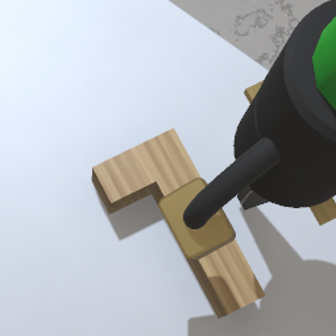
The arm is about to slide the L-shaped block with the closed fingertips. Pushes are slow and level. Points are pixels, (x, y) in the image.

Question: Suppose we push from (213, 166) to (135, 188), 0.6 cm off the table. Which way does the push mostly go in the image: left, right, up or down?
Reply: left

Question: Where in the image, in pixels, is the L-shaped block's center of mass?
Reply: (180, 215)

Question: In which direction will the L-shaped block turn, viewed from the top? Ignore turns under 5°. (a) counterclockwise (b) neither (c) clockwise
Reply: a
